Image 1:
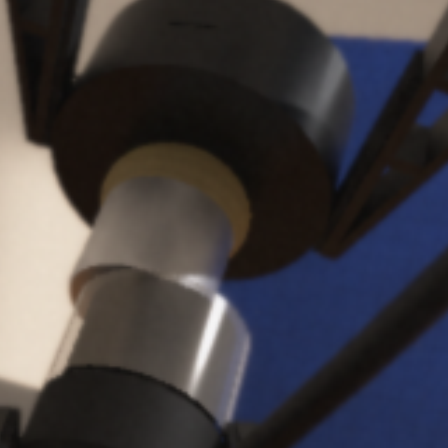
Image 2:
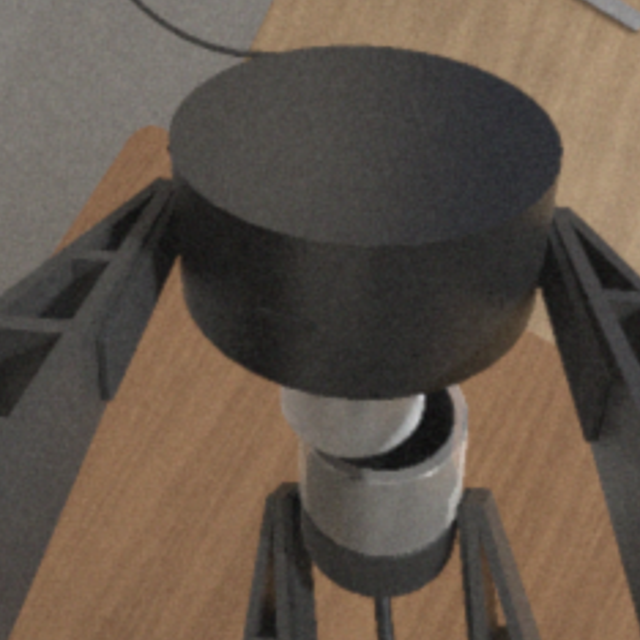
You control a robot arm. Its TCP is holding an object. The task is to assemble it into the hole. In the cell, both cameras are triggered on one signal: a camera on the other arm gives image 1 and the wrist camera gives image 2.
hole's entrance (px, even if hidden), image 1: (162, 325)
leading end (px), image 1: (133, 310)
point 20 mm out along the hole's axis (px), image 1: (189, 243)
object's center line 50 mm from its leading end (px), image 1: (206, 130)
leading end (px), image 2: (350, 399)
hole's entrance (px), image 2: (381, 408)
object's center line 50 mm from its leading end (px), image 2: (362, 175)
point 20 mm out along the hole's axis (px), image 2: (384, 328)
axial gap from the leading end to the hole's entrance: 1.2 mm
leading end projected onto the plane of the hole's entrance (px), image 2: (350, 404)
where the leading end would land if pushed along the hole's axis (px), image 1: (131, 316)

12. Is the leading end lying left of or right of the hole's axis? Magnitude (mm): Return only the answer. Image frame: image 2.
left, 5.7 mm

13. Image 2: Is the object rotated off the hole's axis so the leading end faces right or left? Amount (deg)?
left, 2.0°

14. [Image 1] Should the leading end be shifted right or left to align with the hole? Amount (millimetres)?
right, 5.8 mm

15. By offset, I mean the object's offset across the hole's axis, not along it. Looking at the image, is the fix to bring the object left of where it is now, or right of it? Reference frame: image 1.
The fix is to bring it right.
